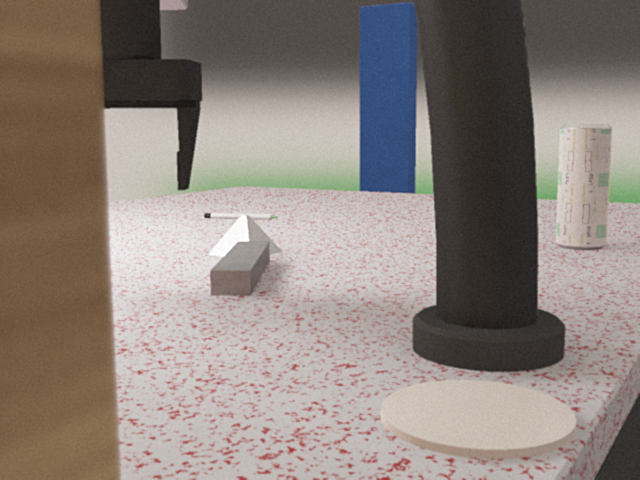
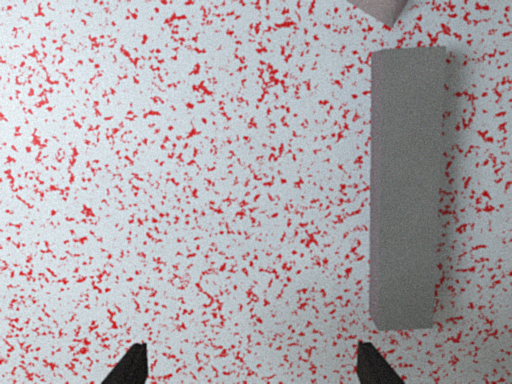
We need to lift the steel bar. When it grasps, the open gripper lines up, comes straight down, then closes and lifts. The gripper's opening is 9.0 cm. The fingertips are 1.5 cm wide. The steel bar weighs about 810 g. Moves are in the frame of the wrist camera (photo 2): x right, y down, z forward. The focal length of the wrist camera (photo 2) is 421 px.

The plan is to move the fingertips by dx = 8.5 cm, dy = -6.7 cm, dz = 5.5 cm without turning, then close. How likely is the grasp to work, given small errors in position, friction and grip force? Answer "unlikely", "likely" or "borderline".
likely

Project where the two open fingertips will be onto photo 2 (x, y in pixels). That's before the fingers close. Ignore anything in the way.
[325, 199] and [484, 199]

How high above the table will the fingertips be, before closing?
1.5 cm
